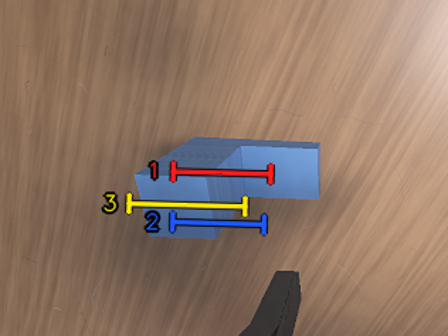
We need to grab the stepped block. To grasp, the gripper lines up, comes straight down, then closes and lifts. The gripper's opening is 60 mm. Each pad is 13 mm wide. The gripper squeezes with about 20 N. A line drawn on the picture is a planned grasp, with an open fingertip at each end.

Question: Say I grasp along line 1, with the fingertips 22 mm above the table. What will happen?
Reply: It's held firmly, and lifts cleanly.
